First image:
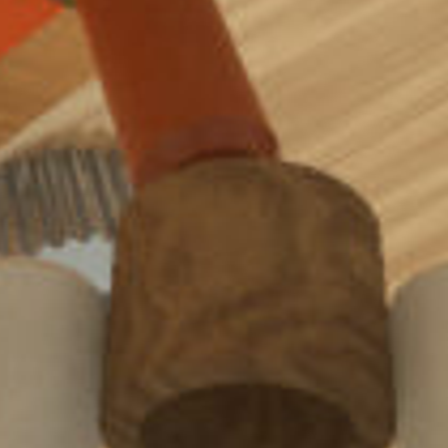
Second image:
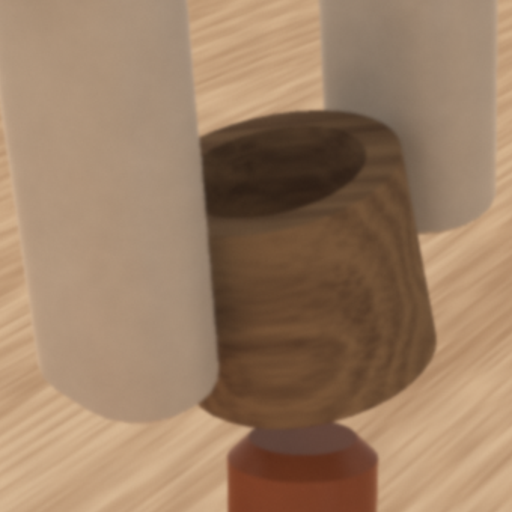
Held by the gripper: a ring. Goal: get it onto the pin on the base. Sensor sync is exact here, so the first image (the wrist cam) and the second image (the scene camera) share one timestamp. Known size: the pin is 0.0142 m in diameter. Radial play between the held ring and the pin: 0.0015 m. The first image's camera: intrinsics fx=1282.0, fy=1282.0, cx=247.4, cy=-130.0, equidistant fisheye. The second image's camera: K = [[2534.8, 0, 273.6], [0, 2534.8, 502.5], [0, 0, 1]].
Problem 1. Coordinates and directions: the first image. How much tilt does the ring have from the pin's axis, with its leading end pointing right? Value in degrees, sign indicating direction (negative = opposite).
17

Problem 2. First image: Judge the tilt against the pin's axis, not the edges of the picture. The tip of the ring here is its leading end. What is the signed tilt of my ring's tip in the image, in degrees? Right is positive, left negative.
17°

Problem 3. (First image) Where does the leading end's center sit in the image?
(247, 241)

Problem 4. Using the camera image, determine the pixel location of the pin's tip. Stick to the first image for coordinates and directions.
(213, 186)

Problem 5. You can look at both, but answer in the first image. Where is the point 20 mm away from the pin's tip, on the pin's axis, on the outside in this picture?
(280, 359)

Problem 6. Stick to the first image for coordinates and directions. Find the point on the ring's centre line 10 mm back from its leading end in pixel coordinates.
(247, 334)

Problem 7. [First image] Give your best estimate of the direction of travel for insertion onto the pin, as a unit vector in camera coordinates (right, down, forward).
[-0.29, -0.55, 0.79]

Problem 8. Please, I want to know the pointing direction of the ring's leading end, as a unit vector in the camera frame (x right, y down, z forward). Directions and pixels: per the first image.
[0.00, -0.59, 0.81]

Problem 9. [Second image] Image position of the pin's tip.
(302, 436)

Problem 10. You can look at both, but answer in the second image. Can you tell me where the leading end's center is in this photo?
(312, 360)

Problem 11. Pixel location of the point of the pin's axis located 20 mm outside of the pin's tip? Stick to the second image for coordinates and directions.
(304, 228)

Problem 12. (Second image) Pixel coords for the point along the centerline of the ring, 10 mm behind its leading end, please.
(291, 267)

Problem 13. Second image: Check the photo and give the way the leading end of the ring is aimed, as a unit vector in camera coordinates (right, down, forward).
[0.19, 0.82, 0.54]

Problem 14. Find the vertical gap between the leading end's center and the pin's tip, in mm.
7.2

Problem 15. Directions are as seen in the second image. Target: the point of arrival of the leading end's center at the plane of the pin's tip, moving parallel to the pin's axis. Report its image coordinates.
(311, 433)

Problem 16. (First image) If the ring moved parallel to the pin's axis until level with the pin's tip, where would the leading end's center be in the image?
(225, 183)
